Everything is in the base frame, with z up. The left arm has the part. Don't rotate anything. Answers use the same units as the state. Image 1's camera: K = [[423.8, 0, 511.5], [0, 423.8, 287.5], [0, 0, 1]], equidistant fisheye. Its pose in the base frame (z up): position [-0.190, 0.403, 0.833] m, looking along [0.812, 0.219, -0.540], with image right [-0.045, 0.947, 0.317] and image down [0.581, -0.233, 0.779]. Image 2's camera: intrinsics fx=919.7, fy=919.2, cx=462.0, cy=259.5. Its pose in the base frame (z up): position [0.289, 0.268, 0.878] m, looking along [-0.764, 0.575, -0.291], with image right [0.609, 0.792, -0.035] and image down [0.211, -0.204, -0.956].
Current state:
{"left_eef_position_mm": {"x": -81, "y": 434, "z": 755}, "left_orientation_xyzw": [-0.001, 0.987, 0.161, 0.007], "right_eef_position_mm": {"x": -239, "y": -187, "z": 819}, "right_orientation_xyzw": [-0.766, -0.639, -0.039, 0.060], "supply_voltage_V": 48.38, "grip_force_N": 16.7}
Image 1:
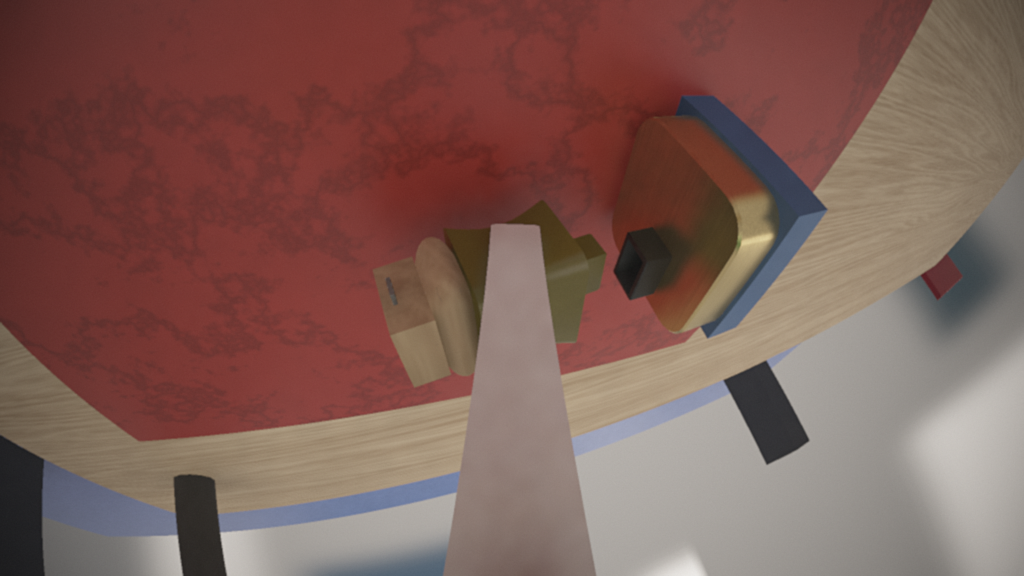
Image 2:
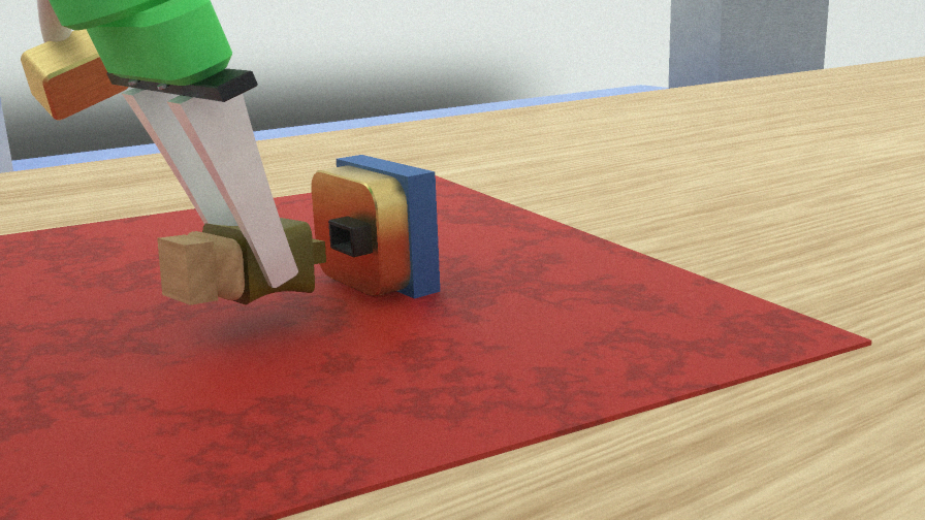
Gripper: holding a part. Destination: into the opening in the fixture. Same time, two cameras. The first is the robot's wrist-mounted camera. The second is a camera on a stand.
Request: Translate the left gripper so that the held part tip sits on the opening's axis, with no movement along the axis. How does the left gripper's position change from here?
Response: {"x": 3, "y": 0, "z": 4}

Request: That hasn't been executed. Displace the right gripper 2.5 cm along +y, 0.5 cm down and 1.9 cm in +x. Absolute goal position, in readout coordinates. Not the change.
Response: {"x": -220, "y": -162, "z": 814}
